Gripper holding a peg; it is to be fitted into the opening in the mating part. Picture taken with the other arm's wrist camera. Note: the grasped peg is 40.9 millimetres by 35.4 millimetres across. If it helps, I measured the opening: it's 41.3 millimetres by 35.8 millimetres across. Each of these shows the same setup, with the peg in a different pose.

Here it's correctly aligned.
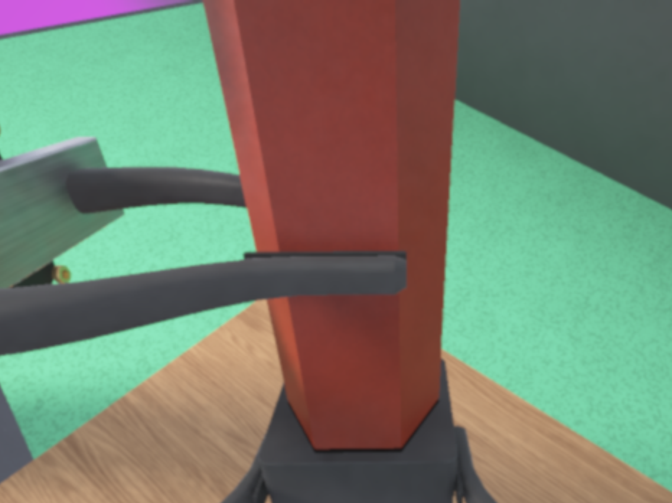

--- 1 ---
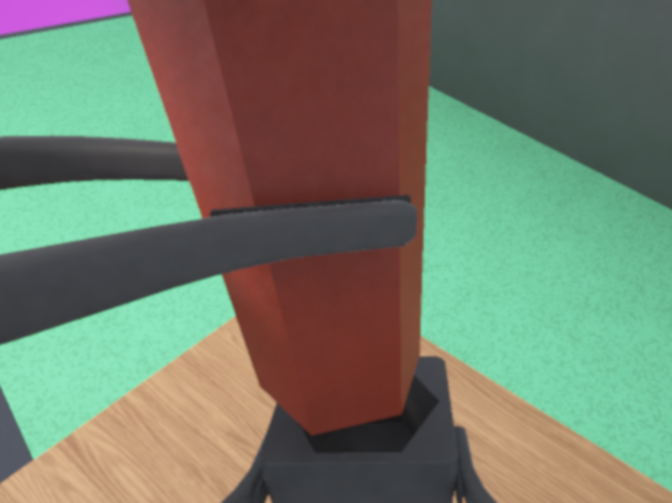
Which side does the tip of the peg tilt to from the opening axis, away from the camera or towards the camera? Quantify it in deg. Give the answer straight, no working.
away, 8.1°

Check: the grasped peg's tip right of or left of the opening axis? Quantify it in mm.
left, 4.5 mm

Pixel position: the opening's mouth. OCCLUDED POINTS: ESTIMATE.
(363, 401)

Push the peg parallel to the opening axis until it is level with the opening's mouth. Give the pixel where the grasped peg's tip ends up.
(347, 405)

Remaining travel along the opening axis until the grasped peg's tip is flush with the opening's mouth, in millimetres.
11.1 mm

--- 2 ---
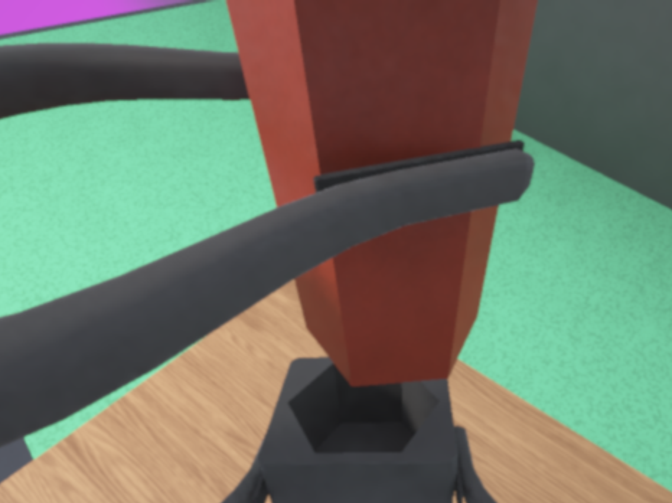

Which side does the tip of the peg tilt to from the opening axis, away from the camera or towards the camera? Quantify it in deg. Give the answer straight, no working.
away, 14.5°

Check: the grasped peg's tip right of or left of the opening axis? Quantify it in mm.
right, 8.6 mm

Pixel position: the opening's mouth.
(363, 401)

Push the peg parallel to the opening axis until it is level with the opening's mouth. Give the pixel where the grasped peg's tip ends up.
(395, 401)

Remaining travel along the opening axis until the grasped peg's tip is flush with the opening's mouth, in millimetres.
24.5 mm
